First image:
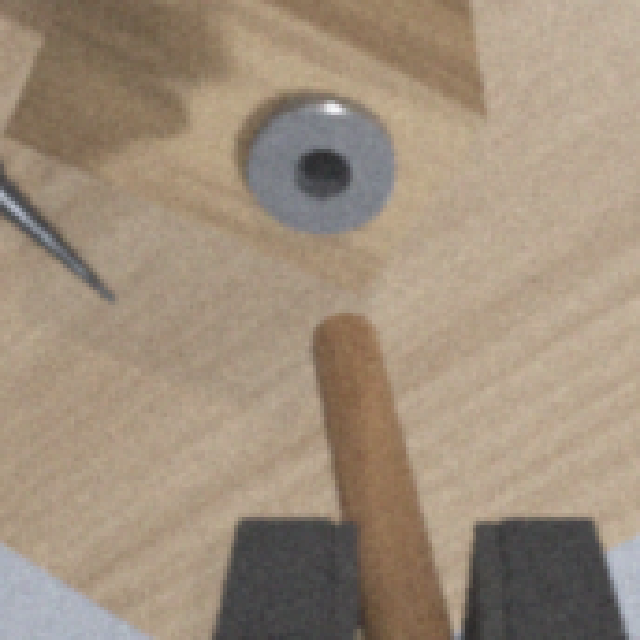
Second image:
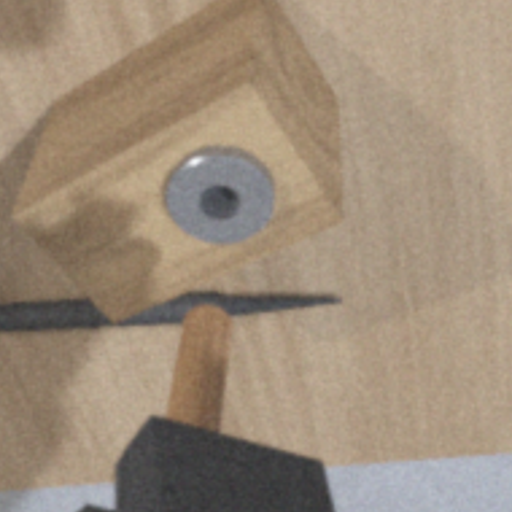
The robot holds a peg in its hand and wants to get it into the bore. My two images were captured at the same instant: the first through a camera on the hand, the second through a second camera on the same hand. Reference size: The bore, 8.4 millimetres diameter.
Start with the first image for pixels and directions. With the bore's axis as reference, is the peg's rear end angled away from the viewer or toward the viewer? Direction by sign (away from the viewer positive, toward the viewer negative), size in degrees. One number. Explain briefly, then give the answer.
Tip at (344, 341)
30 mm back along its center line: (381, 513)
If it were straight, that would be at (341, 532)
The difference has a component of 17.4 px toward the viewer
At about 6.95 px/mm, that's 17.4 / 6.95 = 2.5 mm
Its rear end leans asin(2.5 / 30) = 5° that way, so its tip points away from the viewer
Answer: -5
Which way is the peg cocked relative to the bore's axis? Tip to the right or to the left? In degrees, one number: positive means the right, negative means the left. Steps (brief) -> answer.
Tip at (344, 341)
30 mm back along its center line: (381, 513)
If it were straight, that would be at (341, 532)
The difference has a component of 39.2 px to the right
At about 10.18 px/mm, that's 39.2 / 10.18 = 3.9 mm
Its rear end leans asin(3.9 / 30) = 7° that way, so its tip points to the left
Answer: -7
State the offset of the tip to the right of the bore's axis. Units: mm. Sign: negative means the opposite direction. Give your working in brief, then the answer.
Tip at (344, 341), bore at (322, 174)
Gap along the axis ≈ 38.1 mm
Pushed straight in, it lands at (346, 169)
Its miss has a component of 24.6 px to the right
Scale that way ≈ 7.13 px/mm
Offset = 24.6 / 7.13 = 3.5 mm
Answer: 3.5
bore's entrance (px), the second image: (219, 203)
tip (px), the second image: (207, 325)
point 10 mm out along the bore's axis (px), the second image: (215, 234)
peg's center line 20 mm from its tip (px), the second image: (195, 404)
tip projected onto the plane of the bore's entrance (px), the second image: (224, 188)
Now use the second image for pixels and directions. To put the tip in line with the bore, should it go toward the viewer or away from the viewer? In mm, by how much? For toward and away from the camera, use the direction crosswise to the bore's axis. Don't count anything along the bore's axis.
away, 3.5 mm
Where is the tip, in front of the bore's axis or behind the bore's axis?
in front
